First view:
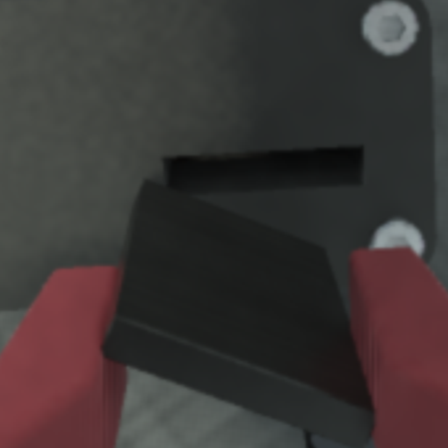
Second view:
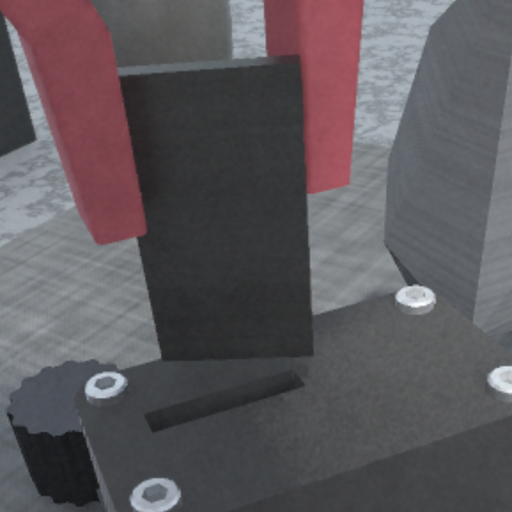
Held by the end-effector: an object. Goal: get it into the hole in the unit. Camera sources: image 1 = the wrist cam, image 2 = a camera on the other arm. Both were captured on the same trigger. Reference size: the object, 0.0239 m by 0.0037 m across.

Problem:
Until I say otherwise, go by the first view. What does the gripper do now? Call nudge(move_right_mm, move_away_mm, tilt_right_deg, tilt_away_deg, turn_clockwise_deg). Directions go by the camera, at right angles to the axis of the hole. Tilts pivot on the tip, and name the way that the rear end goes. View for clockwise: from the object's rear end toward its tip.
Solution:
nudge(4.9, -5.4, -1, 1, -25)
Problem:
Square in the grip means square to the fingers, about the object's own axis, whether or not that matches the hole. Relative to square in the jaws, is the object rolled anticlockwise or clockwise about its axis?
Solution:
Clockwise
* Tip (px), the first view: (229, 226)
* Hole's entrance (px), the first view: (264, 171)
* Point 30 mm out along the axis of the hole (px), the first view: (278, 255)
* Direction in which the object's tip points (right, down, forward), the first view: [-0.10, -0.08, 0.99]
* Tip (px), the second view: (238, 353)
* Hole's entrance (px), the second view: (225, 399)
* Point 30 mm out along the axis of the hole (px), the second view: (200, 212)
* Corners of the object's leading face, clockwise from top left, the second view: (165, 349), (313, 343), (313, 357), (162, 362)
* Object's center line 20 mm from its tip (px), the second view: (223, 233)
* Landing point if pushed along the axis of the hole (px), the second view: (240, 373)
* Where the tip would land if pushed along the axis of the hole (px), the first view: (229, 216)
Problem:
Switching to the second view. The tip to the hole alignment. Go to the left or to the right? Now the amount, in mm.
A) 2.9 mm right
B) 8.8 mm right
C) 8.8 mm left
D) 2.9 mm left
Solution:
D
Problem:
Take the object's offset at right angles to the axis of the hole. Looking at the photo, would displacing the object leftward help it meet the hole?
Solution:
Yes
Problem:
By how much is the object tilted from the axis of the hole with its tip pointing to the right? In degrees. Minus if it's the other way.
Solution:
1
